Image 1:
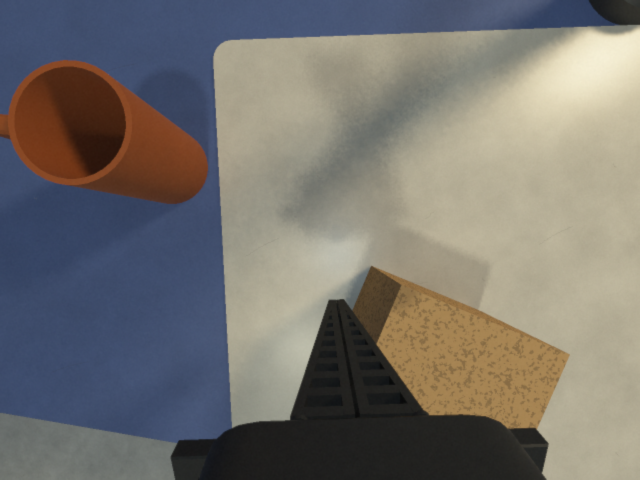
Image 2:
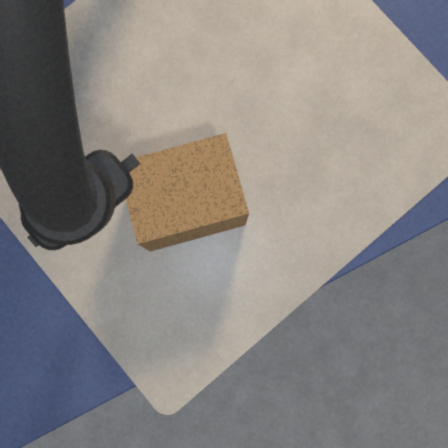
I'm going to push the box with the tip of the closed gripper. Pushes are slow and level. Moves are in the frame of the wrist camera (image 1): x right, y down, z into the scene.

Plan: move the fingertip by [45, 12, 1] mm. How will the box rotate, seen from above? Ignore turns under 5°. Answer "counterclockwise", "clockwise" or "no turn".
clockwise

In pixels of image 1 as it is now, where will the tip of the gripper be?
[407, 323]

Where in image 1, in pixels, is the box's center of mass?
[427, 348]

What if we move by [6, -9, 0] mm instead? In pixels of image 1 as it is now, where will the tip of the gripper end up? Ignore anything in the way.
[345, 290]

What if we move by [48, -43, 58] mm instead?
[389, 238]

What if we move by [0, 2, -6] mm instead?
[336, 311]
